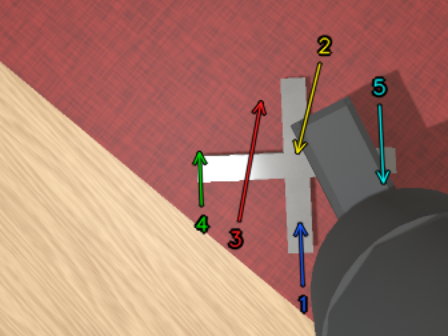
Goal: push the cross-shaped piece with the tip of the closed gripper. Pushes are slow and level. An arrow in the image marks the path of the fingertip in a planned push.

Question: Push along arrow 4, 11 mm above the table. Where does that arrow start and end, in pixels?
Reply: From [201, 205] to [199, 152]

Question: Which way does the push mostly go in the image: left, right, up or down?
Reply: up

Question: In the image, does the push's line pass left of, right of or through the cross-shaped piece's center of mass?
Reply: Left of it

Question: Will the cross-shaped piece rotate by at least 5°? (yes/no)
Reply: yes
